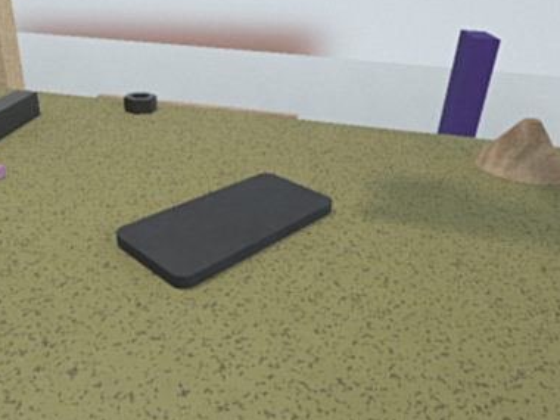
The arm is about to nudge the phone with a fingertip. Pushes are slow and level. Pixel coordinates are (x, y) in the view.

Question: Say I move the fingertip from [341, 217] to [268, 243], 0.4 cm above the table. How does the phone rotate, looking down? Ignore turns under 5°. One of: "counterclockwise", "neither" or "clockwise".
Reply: neither
